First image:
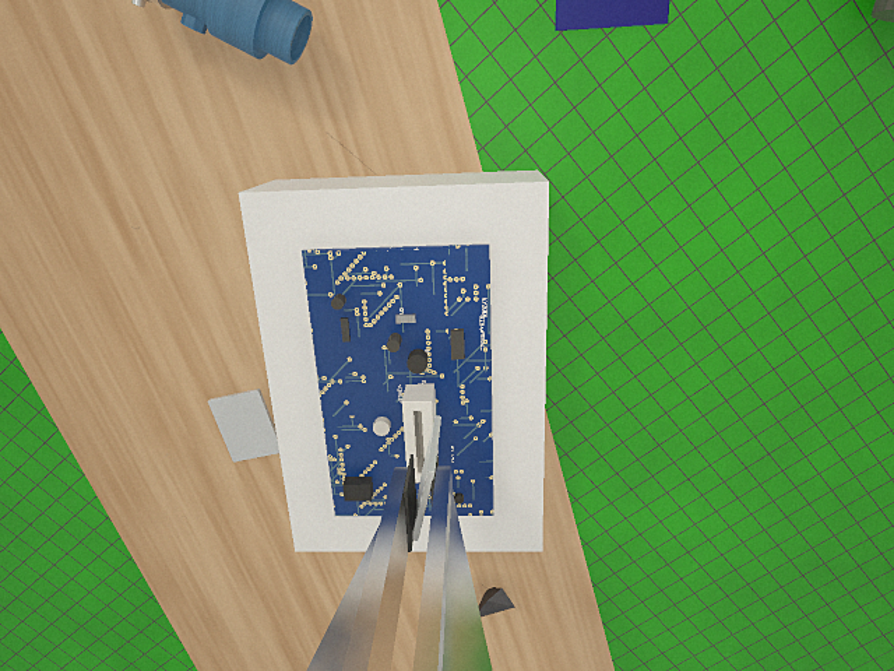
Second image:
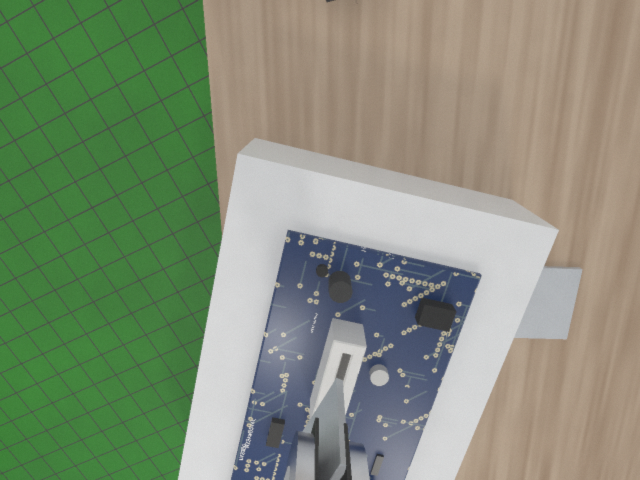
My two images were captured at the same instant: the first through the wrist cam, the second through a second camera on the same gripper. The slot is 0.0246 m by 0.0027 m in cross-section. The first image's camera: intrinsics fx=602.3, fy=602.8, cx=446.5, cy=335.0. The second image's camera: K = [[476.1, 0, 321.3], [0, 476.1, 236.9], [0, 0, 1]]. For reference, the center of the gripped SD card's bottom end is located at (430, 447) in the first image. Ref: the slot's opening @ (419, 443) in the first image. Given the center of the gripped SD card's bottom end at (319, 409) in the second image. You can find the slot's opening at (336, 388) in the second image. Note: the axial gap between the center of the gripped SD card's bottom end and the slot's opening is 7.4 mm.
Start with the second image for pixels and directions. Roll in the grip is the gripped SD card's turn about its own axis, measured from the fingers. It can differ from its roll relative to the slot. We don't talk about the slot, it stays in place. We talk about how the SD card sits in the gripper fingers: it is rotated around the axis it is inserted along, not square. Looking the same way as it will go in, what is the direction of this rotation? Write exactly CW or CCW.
CW

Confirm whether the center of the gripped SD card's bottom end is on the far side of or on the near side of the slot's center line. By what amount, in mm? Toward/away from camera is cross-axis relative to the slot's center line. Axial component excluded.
far side, 1.7 mm

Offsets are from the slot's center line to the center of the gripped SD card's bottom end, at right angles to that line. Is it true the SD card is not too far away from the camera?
No

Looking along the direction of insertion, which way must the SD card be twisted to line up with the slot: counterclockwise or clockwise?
counterclockwise

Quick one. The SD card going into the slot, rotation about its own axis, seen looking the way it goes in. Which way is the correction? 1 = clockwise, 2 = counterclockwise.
2

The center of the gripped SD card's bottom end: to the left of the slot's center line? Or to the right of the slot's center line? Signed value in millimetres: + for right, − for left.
-5.2

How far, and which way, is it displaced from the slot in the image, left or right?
5.2 mm left
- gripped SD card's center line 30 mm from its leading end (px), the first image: (423, 502)
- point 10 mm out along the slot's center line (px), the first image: (416, 459)
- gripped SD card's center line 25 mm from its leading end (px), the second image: (319, 478)
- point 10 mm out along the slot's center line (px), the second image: (338, 410)
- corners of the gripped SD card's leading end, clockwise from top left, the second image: (336, 377), (342, 380), (304, 440), (298, 437)
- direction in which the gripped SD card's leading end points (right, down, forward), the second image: [0.00, -0.32, 0.95]
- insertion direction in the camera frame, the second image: [0.00, -0.32, 0.95]
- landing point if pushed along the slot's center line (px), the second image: (320, 393)
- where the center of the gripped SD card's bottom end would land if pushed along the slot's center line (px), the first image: (432, 435)

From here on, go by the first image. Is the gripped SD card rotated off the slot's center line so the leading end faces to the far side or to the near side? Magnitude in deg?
0 degrees

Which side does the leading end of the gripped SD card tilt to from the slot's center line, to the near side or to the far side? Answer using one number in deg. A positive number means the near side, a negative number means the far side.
0
